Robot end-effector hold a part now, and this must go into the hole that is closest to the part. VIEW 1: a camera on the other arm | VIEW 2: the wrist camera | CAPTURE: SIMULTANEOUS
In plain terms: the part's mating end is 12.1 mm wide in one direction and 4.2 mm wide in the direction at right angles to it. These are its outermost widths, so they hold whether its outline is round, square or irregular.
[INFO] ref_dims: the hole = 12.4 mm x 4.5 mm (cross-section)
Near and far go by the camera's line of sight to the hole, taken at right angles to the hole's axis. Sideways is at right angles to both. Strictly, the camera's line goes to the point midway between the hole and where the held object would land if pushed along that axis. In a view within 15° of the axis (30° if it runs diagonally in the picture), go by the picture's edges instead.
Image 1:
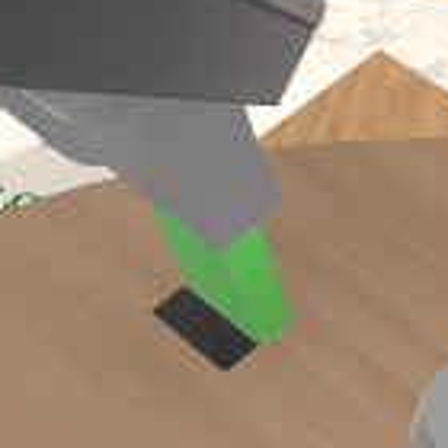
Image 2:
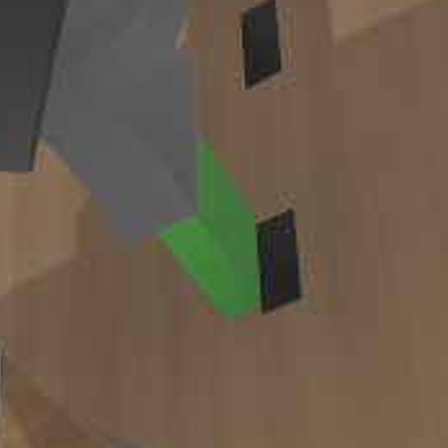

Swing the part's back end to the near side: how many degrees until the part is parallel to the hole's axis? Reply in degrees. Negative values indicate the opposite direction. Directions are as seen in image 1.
0
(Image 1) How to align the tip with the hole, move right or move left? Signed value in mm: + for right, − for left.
-4.2
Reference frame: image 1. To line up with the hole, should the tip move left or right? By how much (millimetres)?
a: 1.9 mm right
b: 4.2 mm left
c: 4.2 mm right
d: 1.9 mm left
b
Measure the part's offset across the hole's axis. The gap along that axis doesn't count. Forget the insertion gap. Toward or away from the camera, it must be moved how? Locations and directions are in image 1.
Toward the camera
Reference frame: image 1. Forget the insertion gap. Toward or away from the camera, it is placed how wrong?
Too far away from the camera
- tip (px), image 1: [239, 305]
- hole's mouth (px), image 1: [204, 327]
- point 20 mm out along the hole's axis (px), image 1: [144, 193]
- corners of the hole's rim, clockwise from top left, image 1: [150, 311], [184, 285], [259, 344], [224, 372]
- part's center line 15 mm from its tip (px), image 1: [199, 207]
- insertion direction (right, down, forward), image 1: [0.09, 0.60, 0.80]
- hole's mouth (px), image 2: [277, 260]
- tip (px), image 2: [241, 269]
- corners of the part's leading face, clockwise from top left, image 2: [222, 236], [255, 221], [260, 304], [227, 317]
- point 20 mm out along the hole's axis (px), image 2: [192, 136]
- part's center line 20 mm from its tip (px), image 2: [152, 147]
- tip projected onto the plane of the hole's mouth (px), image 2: [242, 270]
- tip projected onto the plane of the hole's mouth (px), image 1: [240, 306]
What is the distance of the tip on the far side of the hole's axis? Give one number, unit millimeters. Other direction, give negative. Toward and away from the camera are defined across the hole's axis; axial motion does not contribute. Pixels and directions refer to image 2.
2.3
